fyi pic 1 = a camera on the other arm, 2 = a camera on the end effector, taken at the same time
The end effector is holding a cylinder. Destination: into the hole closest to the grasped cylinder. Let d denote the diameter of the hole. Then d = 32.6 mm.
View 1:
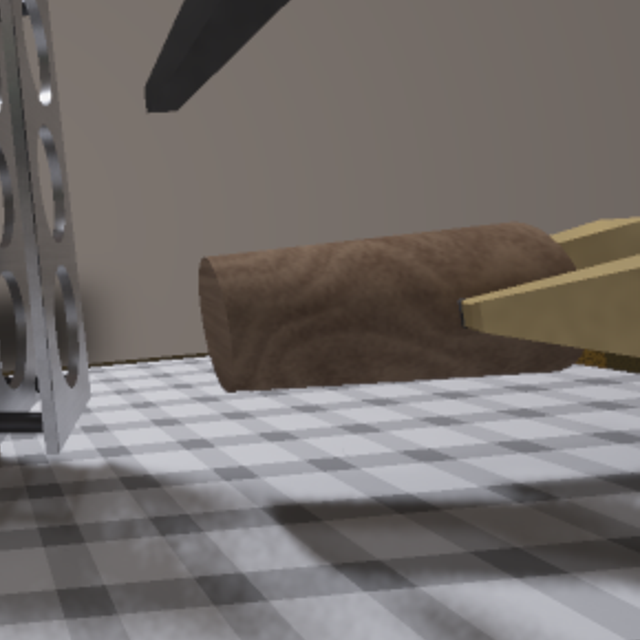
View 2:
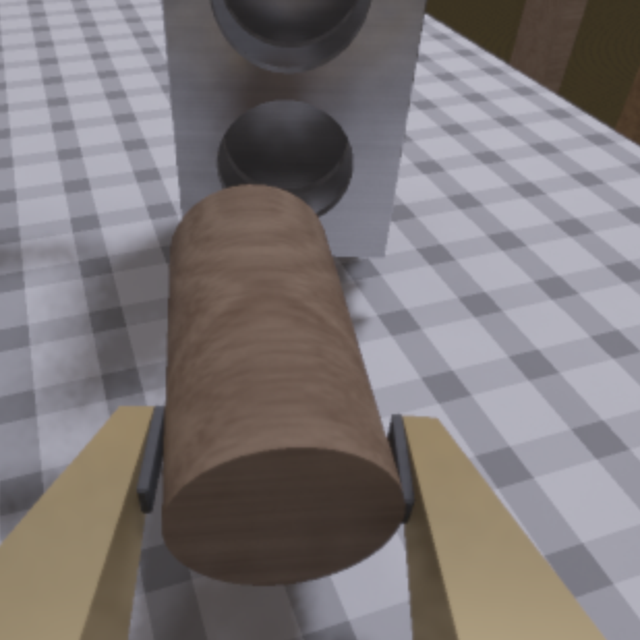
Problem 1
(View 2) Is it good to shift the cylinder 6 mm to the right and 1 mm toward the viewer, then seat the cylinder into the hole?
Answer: No. Swing the cylinder's back end 7.5° to the left, pivoting on its tip. Then make that move, and slide it straight in.
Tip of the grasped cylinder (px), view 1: (214, 323)
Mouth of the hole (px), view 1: (67, 325)
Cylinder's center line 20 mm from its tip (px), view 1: (308, 315)
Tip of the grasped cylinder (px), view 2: (249, 256)
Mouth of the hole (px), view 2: (284, 167)
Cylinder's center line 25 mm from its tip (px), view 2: (260, 339)
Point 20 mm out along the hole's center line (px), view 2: (283, 212)
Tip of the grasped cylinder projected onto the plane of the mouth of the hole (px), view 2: (257, 169)
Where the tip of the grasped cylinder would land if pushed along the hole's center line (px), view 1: (63, 331)
